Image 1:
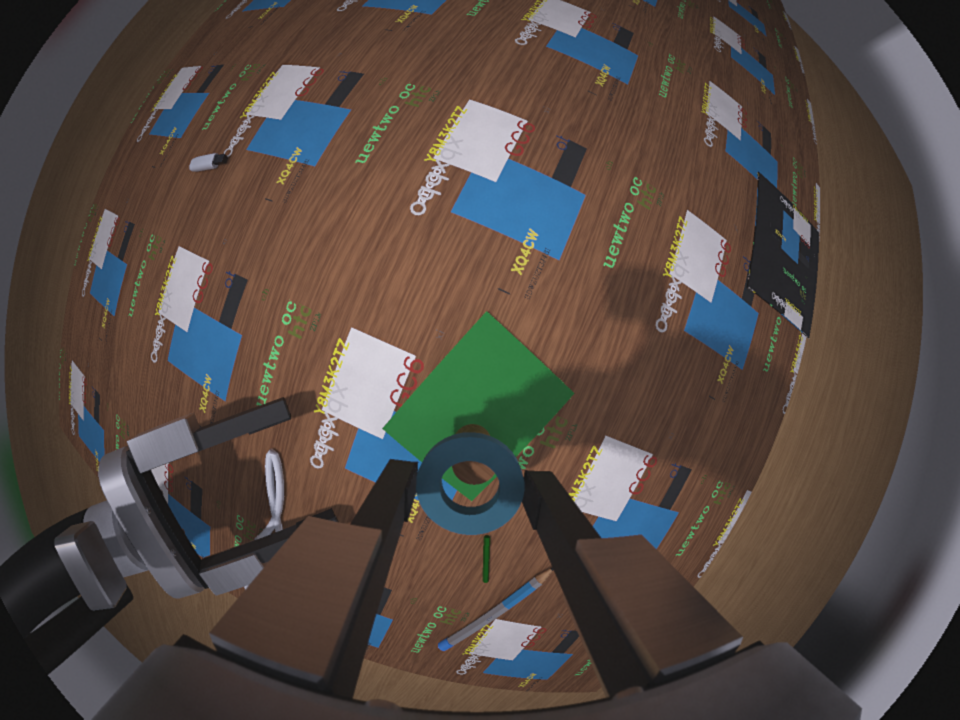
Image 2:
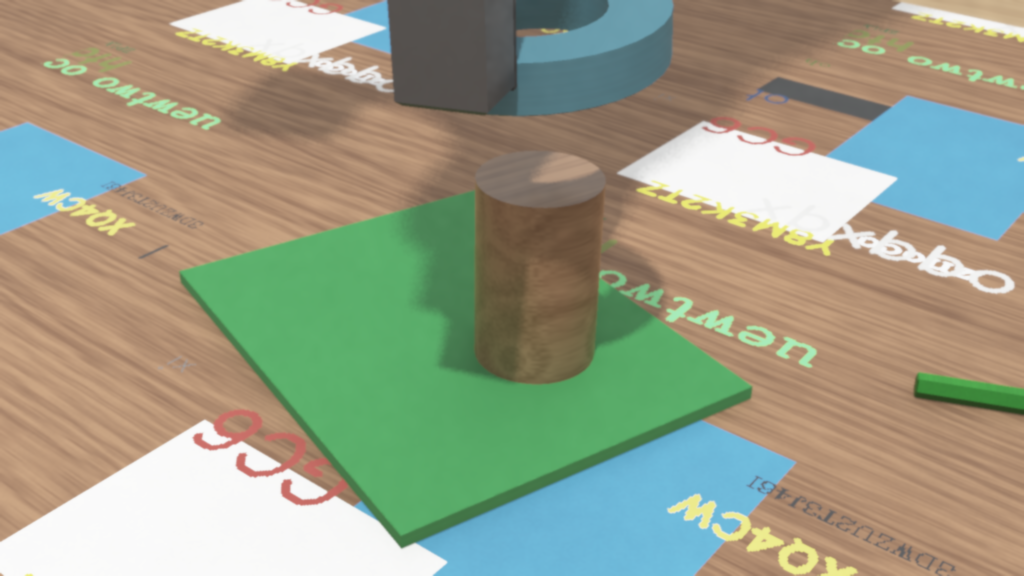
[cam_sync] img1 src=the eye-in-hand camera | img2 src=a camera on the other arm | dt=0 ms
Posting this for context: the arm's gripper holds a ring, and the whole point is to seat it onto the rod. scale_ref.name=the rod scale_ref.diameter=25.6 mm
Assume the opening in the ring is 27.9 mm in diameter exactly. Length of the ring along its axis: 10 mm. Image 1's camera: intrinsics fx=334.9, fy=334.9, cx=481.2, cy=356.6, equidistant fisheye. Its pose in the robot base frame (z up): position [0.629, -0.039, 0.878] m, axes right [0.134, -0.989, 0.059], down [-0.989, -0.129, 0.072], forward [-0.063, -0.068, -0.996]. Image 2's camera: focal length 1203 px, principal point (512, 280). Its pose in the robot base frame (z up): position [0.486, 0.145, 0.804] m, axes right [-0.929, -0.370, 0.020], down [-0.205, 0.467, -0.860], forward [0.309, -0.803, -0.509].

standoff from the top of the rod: 25.6 mm
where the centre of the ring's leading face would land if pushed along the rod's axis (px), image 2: (529, 183)
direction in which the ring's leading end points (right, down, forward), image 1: [0.00, -0.01, 1.00]
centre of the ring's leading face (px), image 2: (532, 57)
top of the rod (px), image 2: (540, 177)
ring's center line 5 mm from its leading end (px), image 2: (531, 31)
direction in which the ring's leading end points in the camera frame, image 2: [0.05, 0.84, 0.54]
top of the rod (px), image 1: (474, 464)
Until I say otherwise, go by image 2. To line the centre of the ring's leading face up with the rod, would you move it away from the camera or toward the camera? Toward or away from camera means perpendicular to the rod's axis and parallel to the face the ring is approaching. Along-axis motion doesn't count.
away
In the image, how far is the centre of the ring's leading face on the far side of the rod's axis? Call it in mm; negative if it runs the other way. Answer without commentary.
-2.6
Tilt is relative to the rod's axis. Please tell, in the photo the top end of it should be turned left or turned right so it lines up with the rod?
right
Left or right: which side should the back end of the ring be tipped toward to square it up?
Right
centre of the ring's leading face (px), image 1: (470, 481)
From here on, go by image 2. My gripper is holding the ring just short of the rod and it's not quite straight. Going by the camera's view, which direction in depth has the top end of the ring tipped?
Toward the camera
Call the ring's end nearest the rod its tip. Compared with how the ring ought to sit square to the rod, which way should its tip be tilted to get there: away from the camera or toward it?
Toward it
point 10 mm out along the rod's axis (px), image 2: (542, 130)
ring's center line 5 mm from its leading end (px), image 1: (470, 485)
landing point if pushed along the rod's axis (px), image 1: (469, 462)
